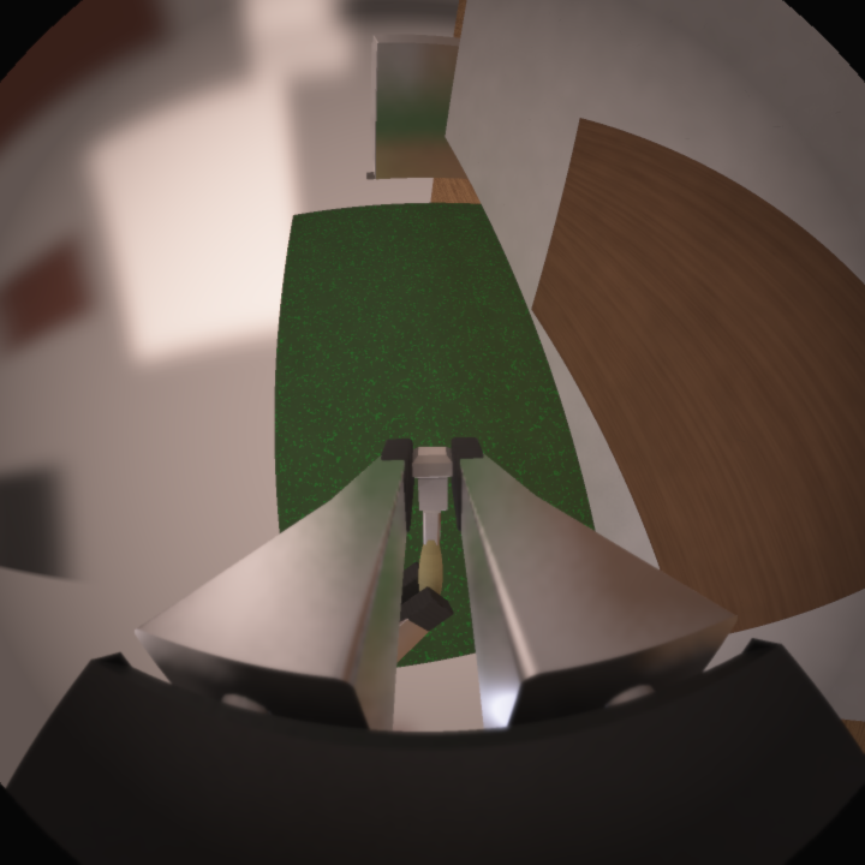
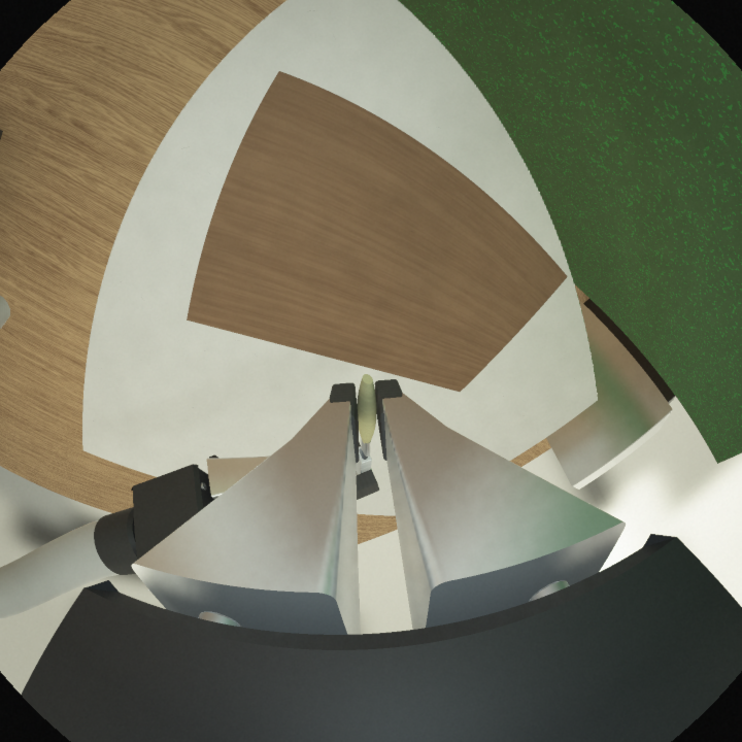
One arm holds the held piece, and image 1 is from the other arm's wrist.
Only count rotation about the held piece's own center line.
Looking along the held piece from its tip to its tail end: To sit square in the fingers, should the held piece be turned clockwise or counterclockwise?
Counterclockwise
